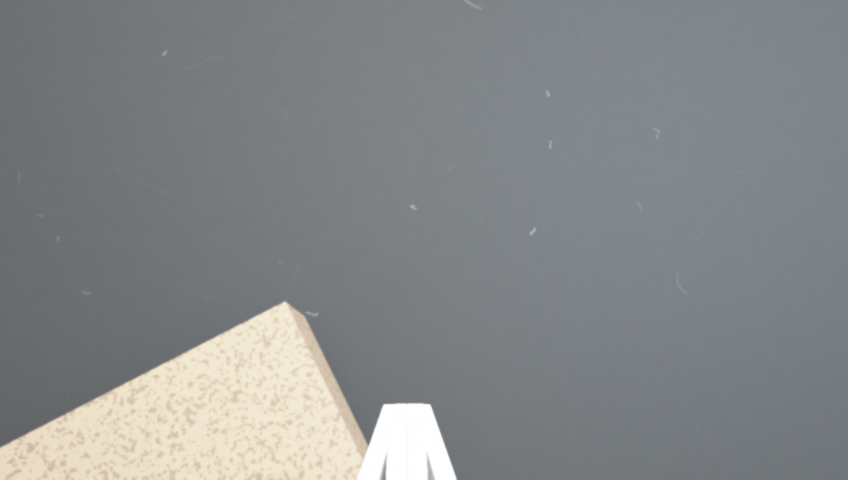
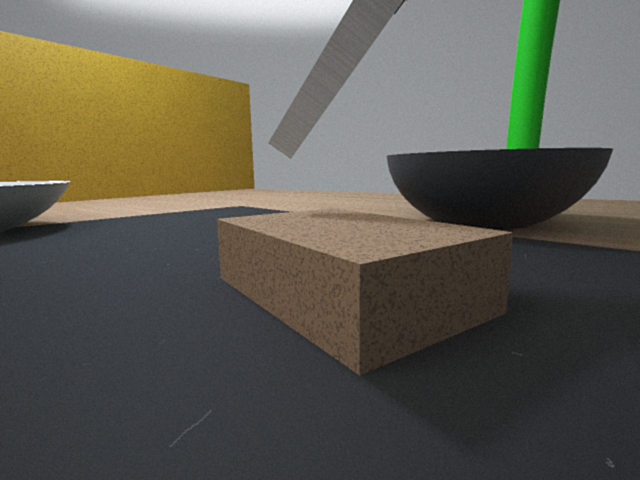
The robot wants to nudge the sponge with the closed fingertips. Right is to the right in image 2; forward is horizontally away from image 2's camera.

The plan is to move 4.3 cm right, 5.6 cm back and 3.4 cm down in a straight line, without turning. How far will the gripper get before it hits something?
About 6.1 cm
